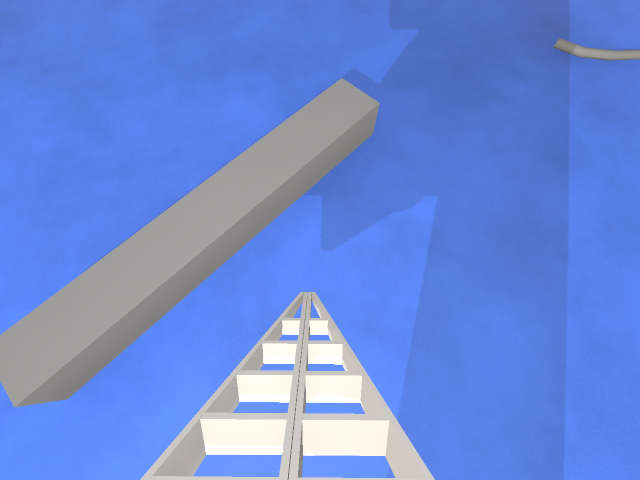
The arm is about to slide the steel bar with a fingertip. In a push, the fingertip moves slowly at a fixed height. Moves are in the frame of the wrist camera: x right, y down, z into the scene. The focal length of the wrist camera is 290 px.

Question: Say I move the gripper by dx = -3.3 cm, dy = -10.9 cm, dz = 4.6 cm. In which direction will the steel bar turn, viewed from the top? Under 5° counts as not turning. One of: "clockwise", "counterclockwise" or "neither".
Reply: counterclockwise
